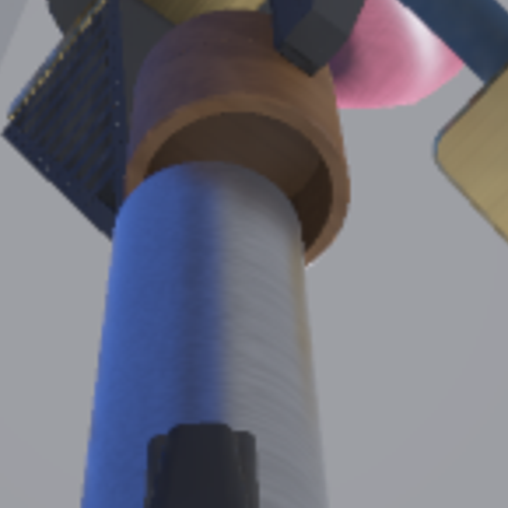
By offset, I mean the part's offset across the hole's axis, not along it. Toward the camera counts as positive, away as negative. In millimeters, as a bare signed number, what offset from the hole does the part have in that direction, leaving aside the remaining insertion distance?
-3.3
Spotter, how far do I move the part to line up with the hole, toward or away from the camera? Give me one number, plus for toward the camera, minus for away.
+3.3 mm
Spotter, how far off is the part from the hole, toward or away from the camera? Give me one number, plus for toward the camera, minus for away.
-3.3 mm
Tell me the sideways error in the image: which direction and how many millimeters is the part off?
Left, 3.3 mm
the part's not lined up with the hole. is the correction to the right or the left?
to the right
